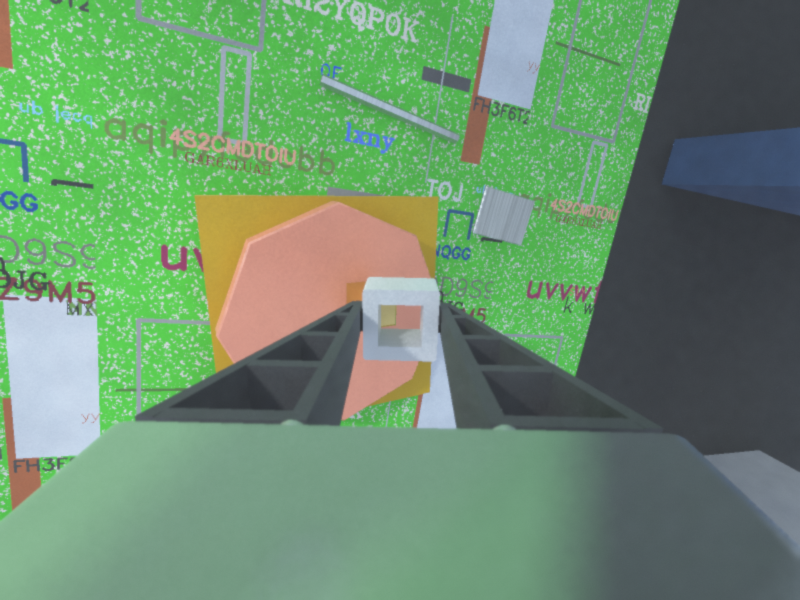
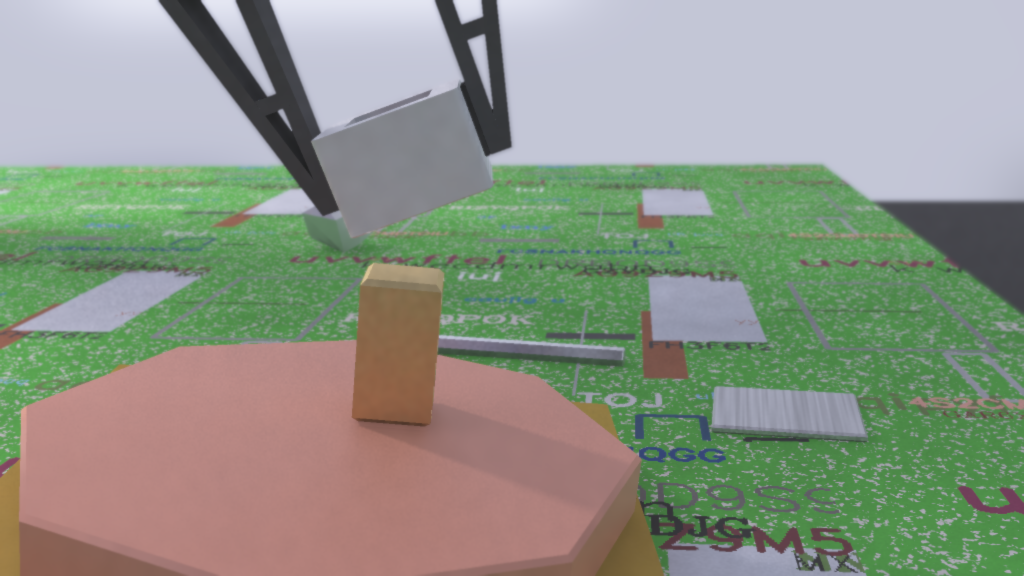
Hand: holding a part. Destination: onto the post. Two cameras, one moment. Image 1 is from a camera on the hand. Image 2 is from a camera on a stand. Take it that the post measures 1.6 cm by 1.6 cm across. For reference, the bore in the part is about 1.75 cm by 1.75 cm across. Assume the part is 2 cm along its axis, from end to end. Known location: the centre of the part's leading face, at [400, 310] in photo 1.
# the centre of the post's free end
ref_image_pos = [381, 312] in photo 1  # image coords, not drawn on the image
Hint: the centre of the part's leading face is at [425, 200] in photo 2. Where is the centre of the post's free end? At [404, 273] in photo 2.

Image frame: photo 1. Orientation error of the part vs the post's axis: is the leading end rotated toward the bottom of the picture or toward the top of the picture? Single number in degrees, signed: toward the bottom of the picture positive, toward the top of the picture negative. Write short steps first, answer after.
Leading end at [400, 310]
20 mm back along its center line: [400, 326]
If it were straight, that would be at [422, 324]
The difference has a component of 0.2 px toward the bottom of the picture
At about 2.39 px/mm, that's 0.2 / 2.39 = 0.1 mm
Its back end leans asin(0.1 / 20) = 0° that way
Answer: 0
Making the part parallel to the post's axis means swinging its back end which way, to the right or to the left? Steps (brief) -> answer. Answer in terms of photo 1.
Leading end at [400, 310]
20 mm back along its center line: [400, 326]
If it were straight, that would be at [422, 324]
The difference has a component of 19.8 px to the left
At about 2.31 px/mm, that's 19.8 / 2.31 = 8.6 mm
Its back end leans asin(8.6 / 20) = 25° that way, so its leading end points to the right
Answer: Right
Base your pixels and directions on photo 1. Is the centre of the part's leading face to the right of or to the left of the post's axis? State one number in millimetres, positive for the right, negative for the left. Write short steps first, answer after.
Leading end at [400, 310], post at [381, 312]
Gap along the axis ≈ 14.6 mm
Pushed straight on, it lands at [387, 301]
Its miss has a component of 6.0 px to the right
Scale that way ≈ 1.98 px/mm
Offset = 6.0 / 1.98 = 3.0 mm
Answer: 3.0
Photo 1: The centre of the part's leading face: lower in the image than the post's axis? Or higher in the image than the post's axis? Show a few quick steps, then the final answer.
Leading end at [400, 310], post at [381, 312]
Gap along the axis ≈ 14.6 mm
Pushed straight on, it lands at [387, 301]
Its miss has a component of 10.0 px toward the top of the picture
Scale that way ≈ 2.03 px/mm
Offset = 10.0 / 2.03 = 4.9 mm
Answer: Higher
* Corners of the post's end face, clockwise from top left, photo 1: [368, 299], [395, 296], [394, 324], [368, 327]
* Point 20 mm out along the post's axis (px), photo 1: [399, 325]
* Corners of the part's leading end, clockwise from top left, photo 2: [366, 210], [492, 165], [494, 188], [350, 240]
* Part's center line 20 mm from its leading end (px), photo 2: [389, 107]
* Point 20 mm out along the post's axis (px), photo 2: [411, 176]
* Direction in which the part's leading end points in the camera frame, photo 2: [0.34, 0.91, 0.26]
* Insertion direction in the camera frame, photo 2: [-0.10, 0.96, 0.25]
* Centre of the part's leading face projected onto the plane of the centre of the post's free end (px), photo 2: [420, 269]
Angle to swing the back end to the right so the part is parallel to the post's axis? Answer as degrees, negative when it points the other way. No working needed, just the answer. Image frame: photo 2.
25
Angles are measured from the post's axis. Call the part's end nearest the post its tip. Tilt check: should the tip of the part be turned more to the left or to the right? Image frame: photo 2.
left
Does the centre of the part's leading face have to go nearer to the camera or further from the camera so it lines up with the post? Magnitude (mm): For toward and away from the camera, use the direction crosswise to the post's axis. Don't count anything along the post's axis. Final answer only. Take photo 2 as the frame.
Nearer, 4.9 mm
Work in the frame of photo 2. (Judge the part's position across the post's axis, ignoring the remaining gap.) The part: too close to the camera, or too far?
Too far
